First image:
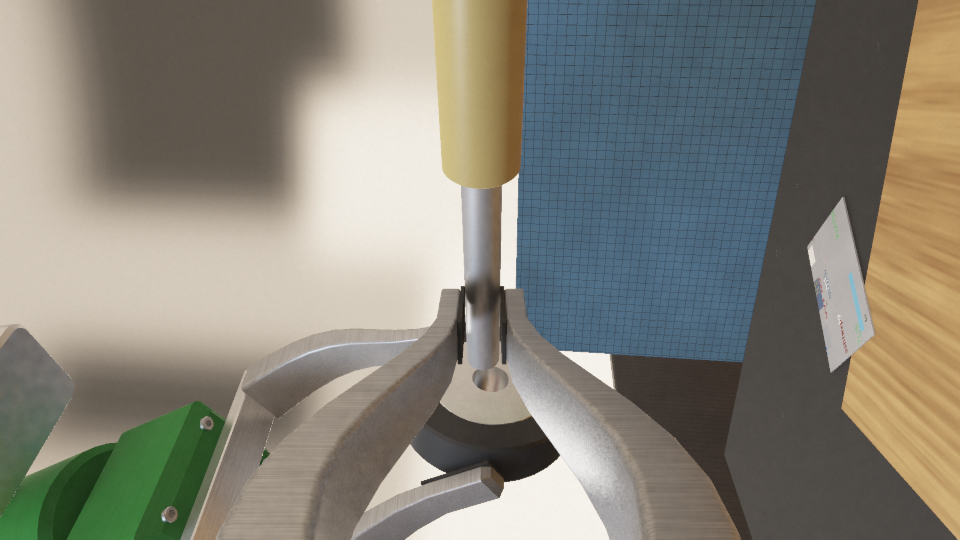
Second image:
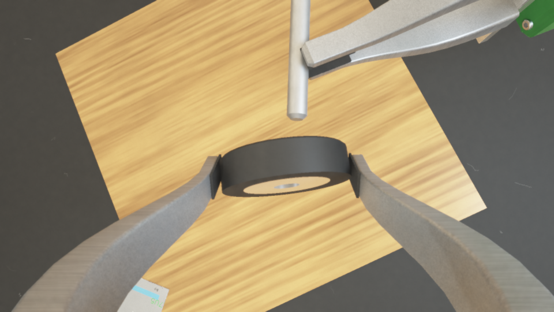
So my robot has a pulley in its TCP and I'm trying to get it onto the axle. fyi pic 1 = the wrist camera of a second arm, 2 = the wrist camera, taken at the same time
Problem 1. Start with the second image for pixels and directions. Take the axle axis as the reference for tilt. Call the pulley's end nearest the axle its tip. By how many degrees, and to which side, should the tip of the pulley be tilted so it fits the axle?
9.2° to the right
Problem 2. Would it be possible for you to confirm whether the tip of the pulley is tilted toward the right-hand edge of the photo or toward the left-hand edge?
It is tilted toward the left-hand edge.
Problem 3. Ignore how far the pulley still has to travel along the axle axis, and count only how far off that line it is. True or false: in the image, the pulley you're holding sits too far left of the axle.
True
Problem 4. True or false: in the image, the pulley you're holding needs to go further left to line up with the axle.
False
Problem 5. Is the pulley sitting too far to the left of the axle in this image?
Yes
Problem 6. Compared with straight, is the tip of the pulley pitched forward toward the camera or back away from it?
The tip is pitched back away from the camera.
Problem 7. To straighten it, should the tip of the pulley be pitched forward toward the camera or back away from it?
The tip should be pitched forward toward the camera.
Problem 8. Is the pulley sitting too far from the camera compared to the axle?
Yes
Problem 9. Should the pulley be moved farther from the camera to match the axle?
No
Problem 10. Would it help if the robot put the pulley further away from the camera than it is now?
No
